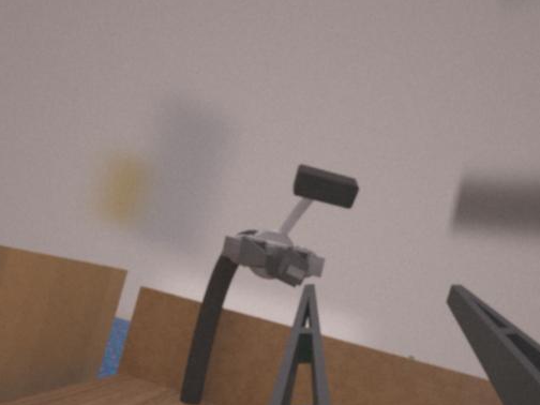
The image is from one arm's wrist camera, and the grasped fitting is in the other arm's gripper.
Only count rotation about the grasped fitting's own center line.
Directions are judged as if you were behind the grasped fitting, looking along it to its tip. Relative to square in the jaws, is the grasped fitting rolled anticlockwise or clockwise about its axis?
Anticlockwise
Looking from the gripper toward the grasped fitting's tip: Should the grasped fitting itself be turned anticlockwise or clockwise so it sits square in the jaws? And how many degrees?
13° clockwise
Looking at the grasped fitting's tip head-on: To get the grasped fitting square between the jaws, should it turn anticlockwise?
Yes
